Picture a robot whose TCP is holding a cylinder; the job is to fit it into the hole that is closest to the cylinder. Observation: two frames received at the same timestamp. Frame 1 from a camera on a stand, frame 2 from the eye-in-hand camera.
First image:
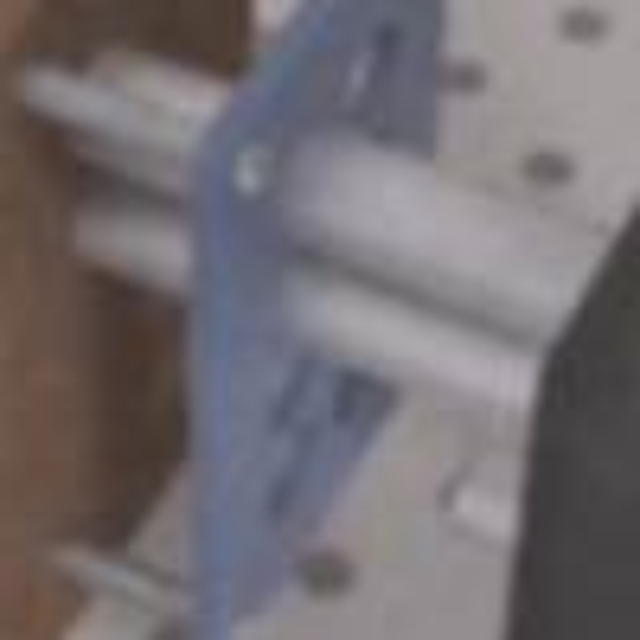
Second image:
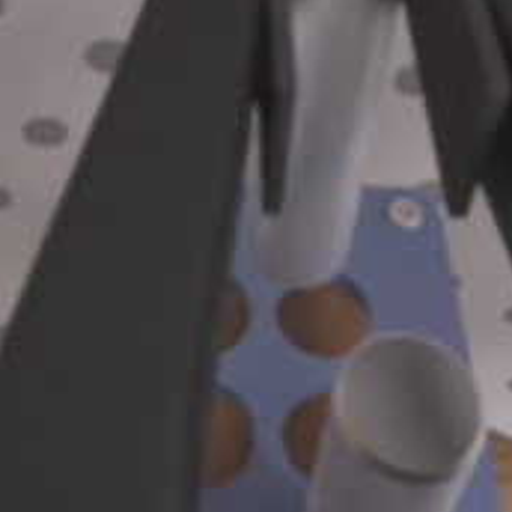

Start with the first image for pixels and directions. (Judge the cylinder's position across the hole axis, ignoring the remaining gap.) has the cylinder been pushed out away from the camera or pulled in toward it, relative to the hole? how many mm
pushed out away from the camera, 1.7 mm
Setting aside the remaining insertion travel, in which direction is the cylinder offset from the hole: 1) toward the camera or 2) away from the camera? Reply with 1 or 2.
2
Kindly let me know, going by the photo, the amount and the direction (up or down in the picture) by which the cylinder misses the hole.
Up, 5.3 mm
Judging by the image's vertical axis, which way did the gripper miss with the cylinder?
Up
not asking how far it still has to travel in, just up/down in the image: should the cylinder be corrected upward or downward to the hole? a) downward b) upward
a
